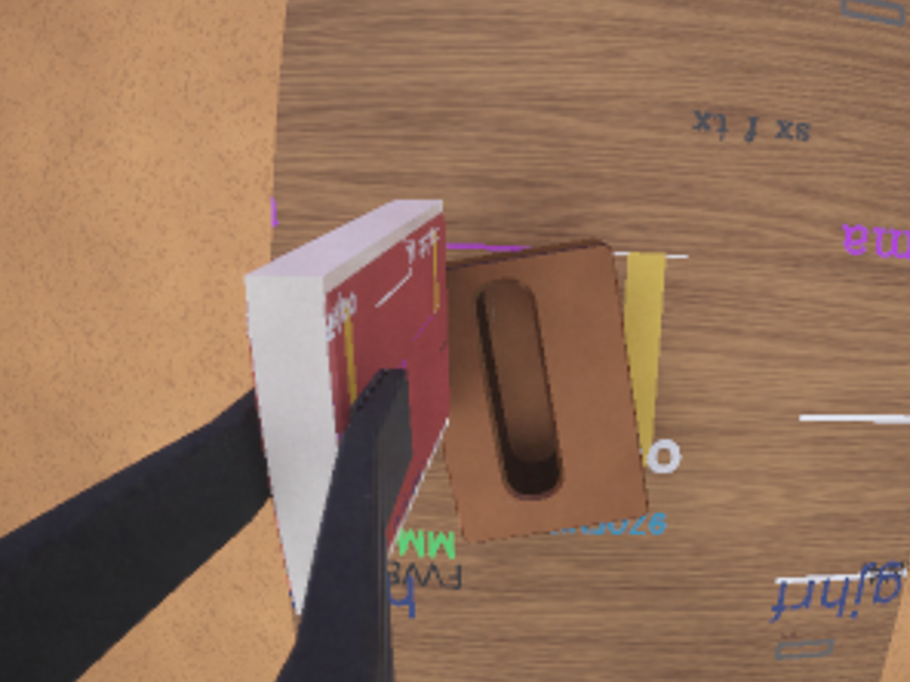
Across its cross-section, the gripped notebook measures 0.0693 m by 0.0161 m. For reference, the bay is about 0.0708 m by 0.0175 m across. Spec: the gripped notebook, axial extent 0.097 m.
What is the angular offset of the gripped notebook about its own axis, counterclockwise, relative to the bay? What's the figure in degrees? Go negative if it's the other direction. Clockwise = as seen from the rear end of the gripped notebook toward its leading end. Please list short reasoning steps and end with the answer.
Across its leading end, its midline runs from [398, 316] to [444, 317]
Matched to the bay, that would run from [399, 320] to [444, 313]
So it's rolled about 10° clockwise
Final answer: -10

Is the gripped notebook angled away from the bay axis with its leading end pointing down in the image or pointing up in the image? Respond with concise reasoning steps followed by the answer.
Leading end at [421, 317]
50 mm back along its center line: [374, 376]
If it were straight, that would be at [386, 349]
The difference has a component of 28.2 px down in the image
At about 4.24 px/mm, that's 28.2 / 4.24 = 6.7 mm
Its rear end leans asin(6.7 / 50) = 8° that way, so its leading end points up in the image
Final answer: Up

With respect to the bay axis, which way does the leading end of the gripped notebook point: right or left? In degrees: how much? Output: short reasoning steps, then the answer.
Leading end at [421, 317]
50 mm back along its center line: [374, 376]
If it were straight, that would be at [386, 349]
The difference has a component of 14.6 px left
At about 4.17 px/mm, that's 14.6 / 4.17 = 3.5 mm
Its rear end leans asin(3.5 / 50) = 4° that way, so its leading end points right
Final answer: Right, 4°

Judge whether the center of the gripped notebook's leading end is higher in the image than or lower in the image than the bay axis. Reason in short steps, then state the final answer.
Leading end at [421, 317], bay at [518, 394]
Gap along the axis ≈ 12.0 mm
Pushed straight in, it lands at [427, 311]
Its miss has a component of 83.8 px up in the image
Scale that way ≈ 3.13 px/mm
Offset = 83.8 / 3.13 = 26.8 mm
Final answer: Higher

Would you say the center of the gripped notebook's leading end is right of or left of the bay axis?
Left

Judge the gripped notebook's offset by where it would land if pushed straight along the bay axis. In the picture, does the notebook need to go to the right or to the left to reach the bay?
It needs to go to the right.
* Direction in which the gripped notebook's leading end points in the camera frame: [0.00, -0.29, 0.96]
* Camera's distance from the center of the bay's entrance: 23.3 cm
